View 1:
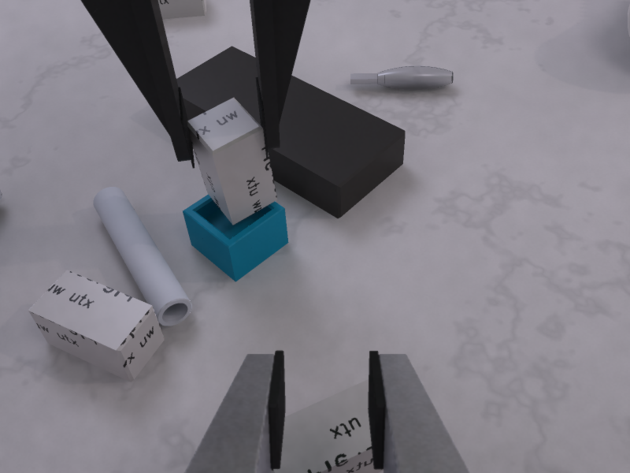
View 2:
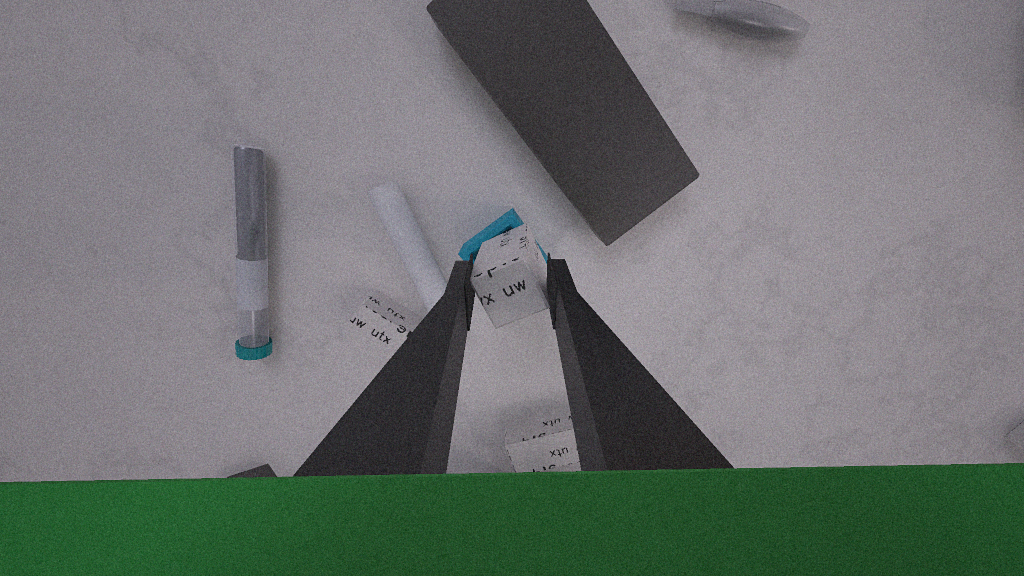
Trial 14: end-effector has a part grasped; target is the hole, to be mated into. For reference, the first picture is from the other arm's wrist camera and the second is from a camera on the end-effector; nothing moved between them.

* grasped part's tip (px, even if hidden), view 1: (242, 197)
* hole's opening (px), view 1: (233, 208)
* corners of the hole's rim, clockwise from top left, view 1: (195, 209), (236, 182), (271, 207), (229, 237)
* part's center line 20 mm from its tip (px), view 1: (232, 159)
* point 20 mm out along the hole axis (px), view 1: (225, 166)
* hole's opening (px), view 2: (505, 261)
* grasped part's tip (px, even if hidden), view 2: (515, 253)
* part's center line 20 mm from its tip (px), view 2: (512, 273)
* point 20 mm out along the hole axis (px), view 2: (504, 276)
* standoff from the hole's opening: 1.4 mm
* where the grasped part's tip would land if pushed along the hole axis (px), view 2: (515, 252)
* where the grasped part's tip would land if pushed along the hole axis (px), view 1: (243, 200)
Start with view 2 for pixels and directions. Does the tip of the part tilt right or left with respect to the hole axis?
right
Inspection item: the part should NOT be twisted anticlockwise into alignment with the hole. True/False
False
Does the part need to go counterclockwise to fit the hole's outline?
Yes
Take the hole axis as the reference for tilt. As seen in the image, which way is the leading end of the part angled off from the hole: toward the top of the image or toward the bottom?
top
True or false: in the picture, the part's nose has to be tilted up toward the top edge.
False
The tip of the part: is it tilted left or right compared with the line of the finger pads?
right
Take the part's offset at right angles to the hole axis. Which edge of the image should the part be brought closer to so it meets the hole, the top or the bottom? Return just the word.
bottom
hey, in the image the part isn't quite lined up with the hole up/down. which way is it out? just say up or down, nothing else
up
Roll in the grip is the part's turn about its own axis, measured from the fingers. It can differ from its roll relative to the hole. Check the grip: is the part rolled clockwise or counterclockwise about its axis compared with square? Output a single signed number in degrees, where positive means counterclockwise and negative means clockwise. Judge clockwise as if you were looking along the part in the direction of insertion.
25
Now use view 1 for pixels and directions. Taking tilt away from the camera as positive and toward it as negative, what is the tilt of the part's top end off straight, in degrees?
-6°
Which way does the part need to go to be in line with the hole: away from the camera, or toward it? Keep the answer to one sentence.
It needs to go toward the camera.
